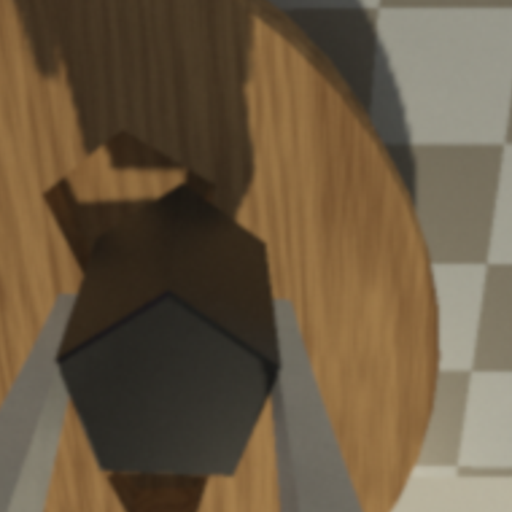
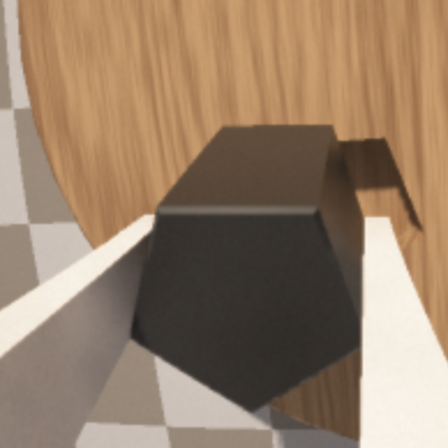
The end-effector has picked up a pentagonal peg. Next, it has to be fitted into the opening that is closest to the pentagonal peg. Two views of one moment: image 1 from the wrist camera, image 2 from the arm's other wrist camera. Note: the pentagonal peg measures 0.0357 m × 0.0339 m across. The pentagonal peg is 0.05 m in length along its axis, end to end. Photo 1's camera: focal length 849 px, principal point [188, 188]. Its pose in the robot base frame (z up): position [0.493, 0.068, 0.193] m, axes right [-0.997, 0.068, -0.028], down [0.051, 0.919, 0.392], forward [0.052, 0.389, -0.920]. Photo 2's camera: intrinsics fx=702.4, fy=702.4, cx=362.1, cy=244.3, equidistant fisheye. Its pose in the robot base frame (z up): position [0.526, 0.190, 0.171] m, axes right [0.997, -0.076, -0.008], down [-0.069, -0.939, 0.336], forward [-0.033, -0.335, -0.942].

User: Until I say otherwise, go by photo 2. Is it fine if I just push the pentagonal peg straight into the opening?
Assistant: No. Tilt the pentagonal peg's tail end 3° toward the viewer, pivoting on its leading end. Twist it 5° anticlockwise, as seen from its tail end. Shift the pentagonal peg 12.7 mm to the right and 3.2 mm away from the viewer. Then push it straight in.
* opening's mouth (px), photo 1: [131, 215]
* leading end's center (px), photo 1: [180, 263]
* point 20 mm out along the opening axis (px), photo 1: [122, 258]
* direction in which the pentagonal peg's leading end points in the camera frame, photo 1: [0.03, -0.34, 0.94]
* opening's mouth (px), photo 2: [337, 213]
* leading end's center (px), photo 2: [279, 196]
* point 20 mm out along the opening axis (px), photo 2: [332, 244]
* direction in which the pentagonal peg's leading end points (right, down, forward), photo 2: [0.00, -0.38, 0.92]
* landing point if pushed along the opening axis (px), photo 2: [285, 184]
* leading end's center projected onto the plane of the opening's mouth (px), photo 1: [182, 243]
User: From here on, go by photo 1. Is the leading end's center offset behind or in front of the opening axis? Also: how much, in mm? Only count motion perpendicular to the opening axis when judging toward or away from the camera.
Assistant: behind, 5.1 mm
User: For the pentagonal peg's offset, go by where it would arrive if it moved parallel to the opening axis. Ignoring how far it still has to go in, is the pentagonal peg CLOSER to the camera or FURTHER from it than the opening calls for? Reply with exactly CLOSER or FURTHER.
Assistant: FURTHER
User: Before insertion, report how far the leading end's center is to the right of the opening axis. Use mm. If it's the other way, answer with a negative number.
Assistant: 12.1
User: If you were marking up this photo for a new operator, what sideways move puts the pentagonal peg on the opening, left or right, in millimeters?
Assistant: Left, 12.1 mm
